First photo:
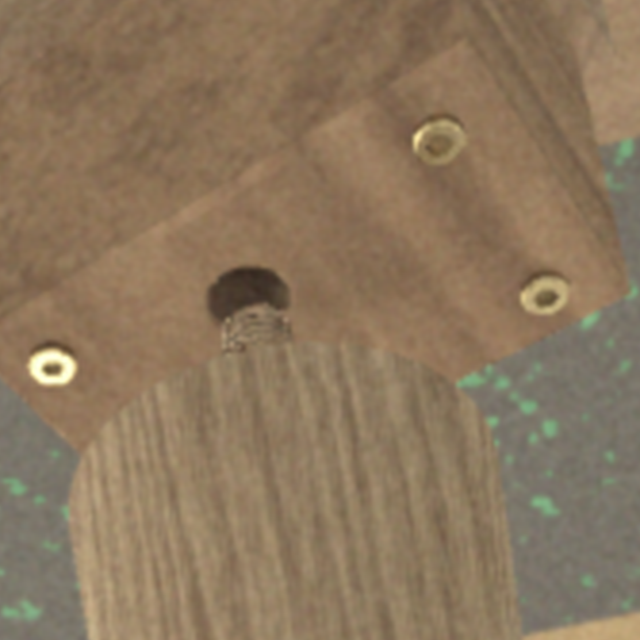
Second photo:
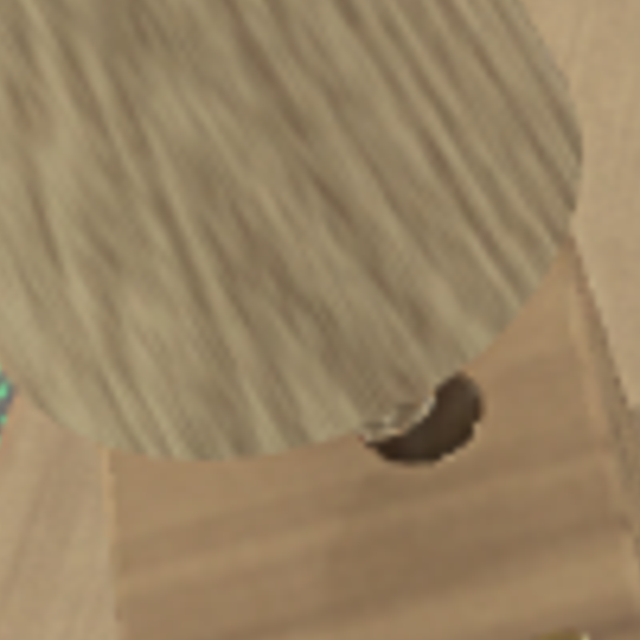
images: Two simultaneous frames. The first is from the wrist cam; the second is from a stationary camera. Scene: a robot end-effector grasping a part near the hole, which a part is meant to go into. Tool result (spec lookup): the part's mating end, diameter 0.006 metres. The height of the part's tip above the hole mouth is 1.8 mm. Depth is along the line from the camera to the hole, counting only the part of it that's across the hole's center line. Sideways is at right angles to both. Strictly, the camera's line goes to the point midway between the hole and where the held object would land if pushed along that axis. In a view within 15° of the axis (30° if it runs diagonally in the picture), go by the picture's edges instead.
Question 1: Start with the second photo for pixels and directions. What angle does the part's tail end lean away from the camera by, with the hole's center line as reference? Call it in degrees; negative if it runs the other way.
-1

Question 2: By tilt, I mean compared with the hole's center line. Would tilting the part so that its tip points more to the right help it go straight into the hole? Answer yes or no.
no

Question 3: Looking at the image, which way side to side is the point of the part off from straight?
Right
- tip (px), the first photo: (256, 329)
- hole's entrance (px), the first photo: (249, 301)
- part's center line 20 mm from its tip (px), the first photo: (284, 512)
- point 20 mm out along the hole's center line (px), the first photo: (259, 475)
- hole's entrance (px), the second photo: (422, 415)
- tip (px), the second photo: (388, 398)
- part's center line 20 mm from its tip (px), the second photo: (271, 191)
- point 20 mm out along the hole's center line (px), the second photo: (335, 194)
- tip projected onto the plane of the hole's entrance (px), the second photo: (395, 417)
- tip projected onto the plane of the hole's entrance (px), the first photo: (255, 315)

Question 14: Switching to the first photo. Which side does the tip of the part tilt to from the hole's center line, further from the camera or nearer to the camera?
nearer

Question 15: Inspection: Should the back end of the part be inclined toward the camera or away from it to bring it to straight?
The back end should be inclined 3° toward the camera.

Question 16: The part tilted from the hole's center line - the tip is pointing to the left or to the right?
left
